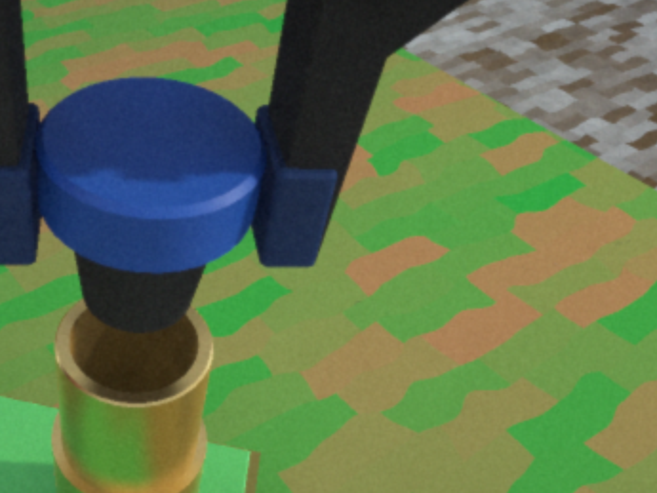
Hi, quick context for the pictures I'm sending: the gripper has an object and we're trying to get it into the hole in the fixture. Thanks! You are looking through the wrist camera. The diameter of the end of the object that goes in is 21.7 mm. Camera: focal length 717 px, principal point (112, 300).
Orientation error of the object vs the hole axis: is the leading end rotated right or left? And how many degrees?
left, 2 degrees
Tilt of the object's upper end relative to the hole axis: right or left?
right
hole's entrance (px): (133, 340)
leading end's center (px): (137, 289)
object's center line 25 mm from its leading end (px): (149, 164)
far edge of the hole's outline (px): (136, 294)
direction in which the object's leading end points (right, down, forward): [-0.04, 0.67, 0.74]
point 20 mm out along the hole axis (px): (137, 255)
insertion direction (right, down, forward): [-0.01, 0.69, 0.72]
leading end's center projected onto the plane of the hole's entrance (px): (134, 339)
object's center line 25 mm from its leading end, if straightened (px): (143, 160)
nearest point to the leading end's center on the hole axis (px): (136, 290)
